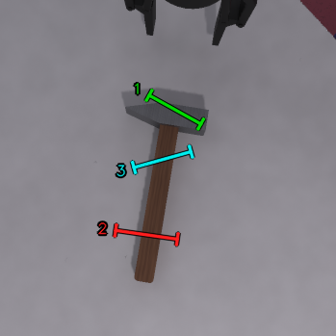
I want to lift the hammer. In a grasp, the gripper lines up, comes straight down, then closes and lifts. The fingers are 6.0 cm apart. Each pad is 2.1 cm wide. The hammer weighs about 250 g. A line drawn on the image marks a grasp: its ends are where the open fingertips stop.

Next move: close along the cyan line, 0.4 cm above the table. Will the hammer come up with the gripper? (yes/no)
yes
